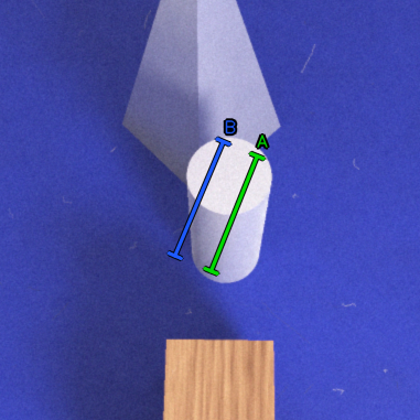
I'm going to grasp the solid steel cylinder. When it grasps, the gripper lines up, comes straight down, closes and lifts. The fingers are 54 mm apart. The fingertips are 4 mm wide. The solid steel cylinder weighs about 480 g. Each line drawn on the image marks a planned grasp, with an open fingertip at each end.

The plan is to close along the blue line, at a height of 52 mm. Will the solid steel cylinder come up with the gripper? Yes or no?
No
